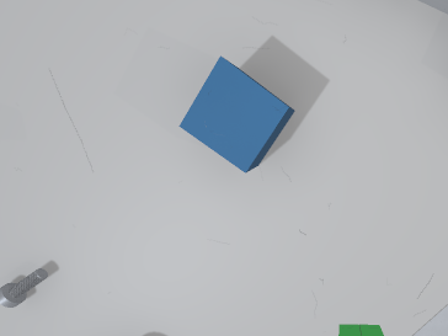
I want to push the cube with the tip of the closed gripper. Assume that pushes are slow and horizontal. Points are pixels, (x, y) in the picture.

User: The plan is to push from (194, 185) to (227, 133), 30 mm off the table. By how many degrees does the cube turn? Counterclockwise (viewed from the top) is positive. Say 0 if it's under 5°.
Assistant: 0
